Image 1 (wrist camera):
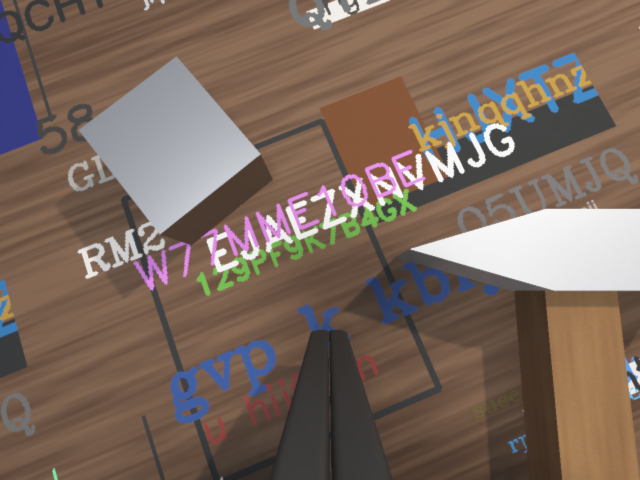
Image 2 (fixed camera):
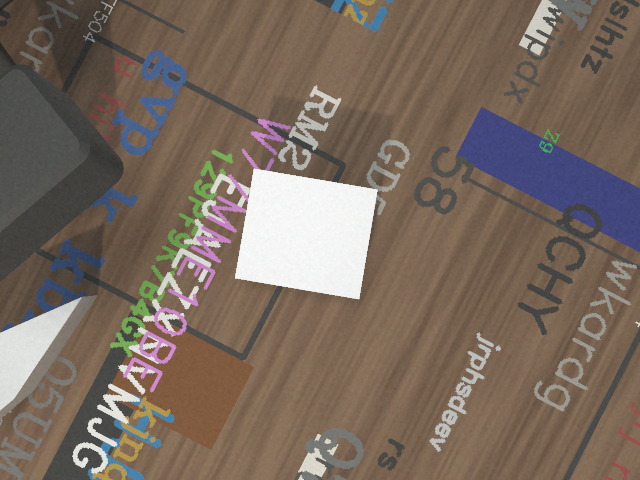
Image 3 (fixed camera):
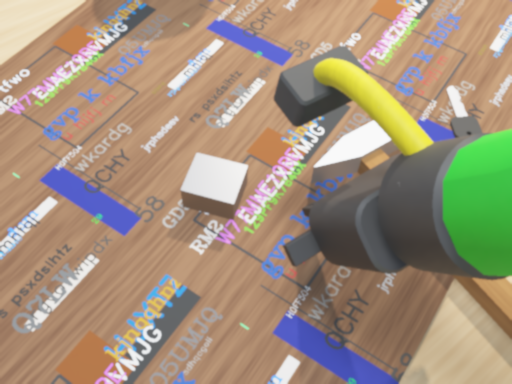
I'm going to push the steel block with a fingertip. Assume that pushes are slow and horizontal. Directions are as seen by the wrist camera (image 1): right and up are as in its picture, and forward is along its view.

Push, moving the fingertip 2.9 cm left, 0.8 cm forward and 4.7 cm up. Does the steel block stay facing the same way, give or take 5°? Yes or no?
No
